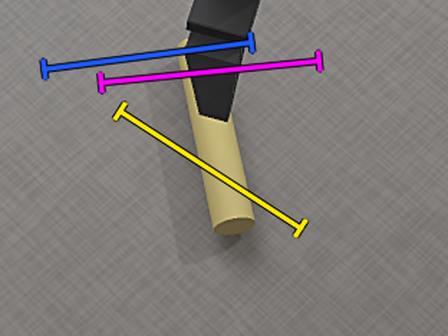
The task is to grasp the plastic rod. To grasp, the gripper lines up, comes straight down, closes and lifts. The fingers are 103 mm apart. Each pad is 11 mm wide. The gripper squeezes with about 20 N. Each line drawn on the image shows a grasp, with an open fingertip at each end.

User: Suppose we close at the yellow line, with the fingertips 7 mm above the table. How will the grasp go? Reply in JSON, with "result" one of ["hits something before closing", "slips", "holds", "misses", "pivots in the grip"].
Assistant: {"result": "holds"}
